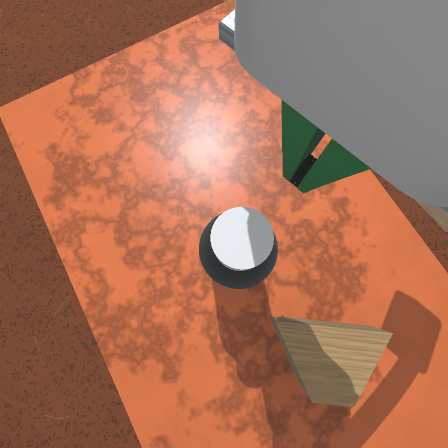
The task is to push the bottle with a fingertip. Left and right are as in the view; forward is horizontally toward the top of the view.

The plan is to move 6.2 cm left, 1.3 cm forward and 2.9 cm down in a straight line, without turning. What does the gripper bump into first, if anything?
Nothing
